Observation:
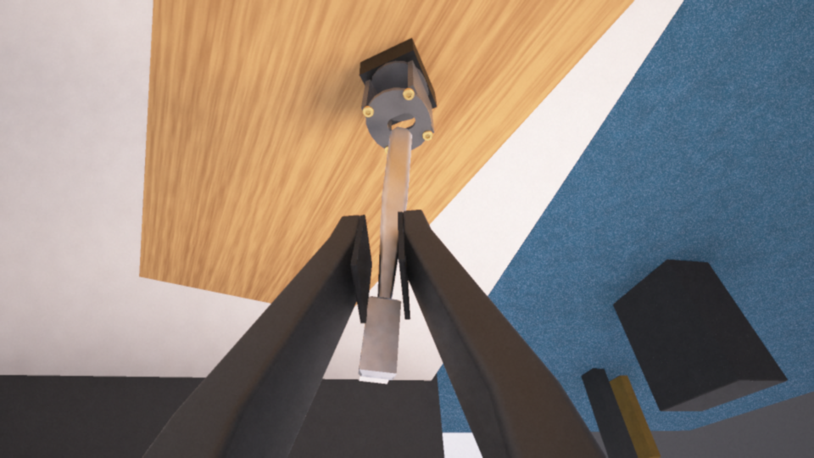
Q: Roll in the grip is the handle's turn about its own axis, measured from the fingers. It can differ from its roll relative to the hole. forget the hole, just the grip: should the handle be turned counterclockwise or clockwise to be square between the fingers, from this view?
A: counterclockwise

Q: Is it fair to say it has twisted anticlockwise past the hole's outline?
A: No

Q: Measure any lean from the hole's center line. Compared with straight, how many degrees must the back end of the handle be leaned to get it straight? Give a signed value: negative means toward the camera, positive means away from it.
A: -5°

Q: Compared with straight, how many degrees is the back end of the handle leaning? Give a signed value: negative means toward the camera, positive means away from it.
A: +5°

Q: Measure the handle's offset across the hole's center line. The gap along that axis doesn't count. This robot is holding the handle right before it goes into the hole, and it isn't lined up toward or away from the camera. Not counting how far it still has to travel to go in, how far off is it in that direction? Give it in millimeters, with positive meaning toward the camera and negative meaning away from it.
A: +2.6 mm

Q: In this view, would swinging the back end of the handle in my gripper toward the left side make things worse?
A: Yes
